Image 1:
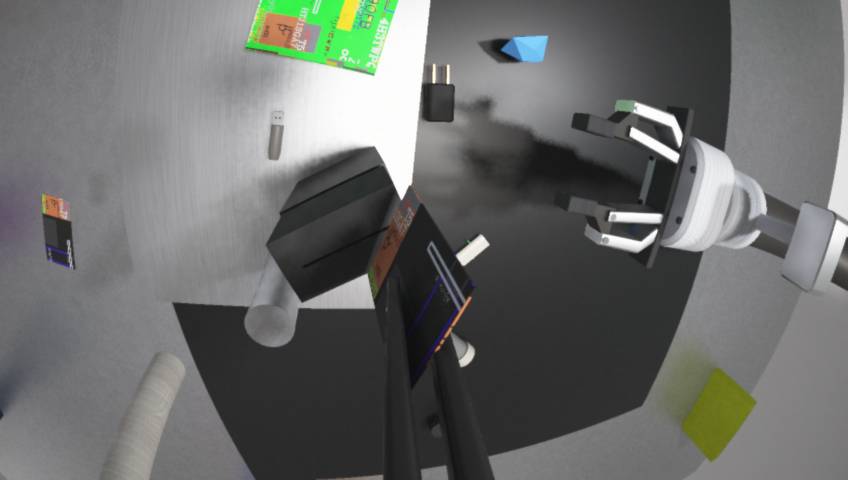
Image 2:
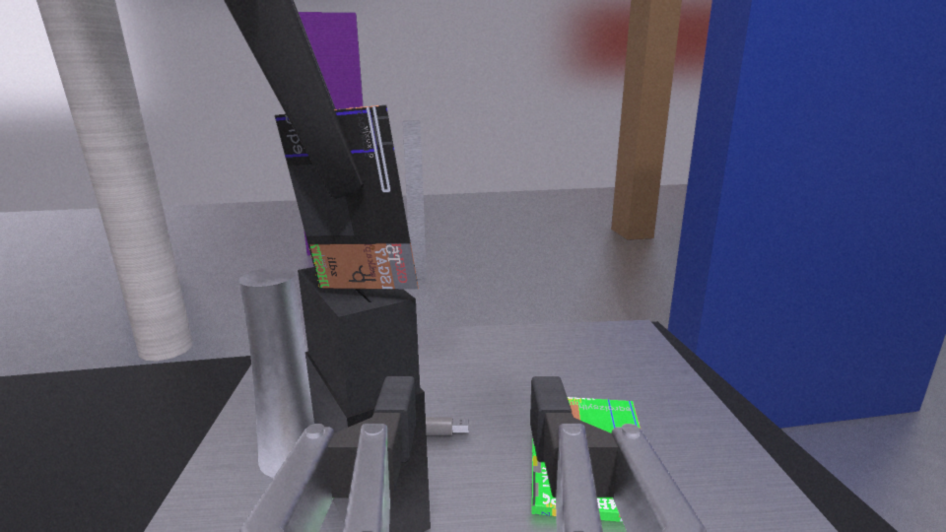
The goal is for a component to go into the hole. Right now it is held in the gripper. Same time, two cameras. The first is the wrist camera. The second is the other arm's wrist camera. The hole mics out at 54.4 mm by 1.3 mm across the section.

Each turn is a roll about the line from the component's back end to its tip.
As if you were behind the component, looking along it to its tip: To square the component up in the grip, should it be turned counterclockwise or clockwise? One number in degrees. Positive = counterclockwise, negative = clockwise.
27.1
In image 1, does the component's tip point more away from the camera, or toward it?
Away
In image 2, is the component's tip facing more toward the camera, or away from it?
Away
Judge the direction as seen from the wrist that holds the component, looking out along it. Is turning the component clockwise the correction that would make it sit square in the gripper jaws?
No
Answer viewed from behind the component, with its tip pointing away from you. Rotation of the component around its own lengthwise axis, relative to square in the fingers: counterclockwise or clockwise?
Clockwise
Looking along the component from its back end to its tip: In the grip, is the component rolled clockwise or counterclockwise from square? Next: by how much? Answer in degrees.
Clockwise, 27.1 degrees
